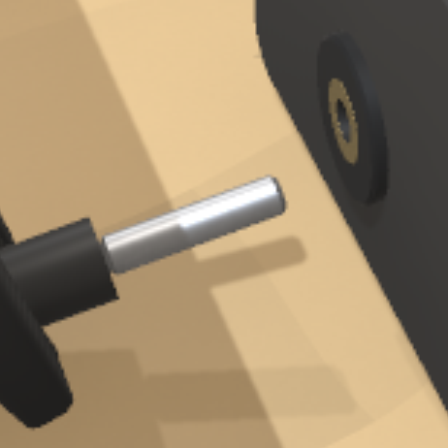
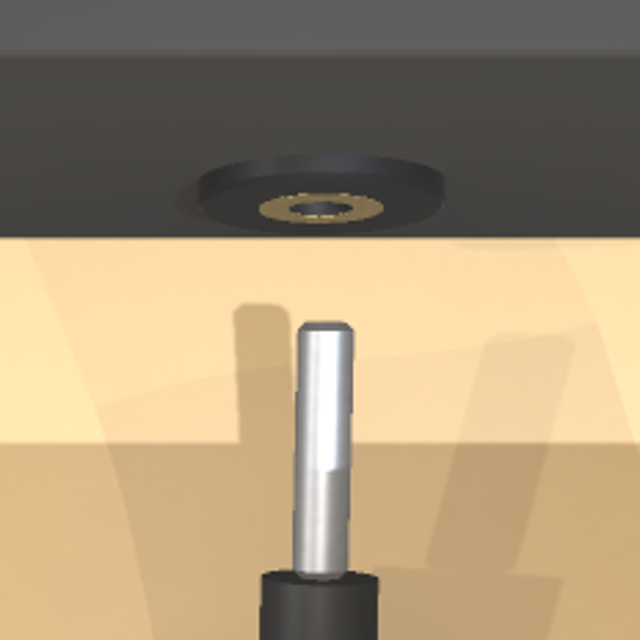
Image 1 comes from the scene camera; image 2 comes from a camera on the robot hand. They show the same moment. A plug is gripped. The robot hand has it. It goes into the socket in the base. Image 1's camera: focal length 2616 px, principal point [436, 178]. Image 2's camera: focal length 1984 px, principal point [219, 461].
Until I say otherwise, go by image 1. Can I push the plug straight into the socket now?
Not yet. Tilt the plug's rear end 7° toward the top of the picture and 8° toward the viewer, pivoting on its tip. Shift the plug 0.54 cm toward the top of the picture and 0.38 cm toward the viewer. Then slide it straight in.
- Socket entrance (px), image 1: [343, 120]
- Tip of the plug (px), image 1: [281, 192]
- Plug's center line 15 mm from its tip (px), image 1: [133, 246]
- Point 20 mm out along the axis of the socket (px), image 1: [140, 166]
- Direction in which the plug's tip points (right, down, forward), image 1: [0.93, -0.34, 0.14]
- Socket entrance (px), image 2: [320, 208]
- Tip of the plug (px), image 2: [326, 321]
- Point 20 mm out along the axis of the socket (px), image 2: [322, 506]
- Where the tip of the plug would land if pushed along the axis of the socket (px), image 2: [325, 229]
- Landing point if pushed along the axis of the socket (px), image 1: [346, 177]
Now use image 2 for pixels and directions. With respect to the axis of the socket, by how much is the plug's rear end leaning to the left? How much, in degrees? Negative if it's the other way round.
2
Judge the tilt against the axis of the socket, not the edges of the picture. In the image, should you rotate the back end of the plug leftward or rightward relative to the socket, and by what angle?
Rightward, 2°
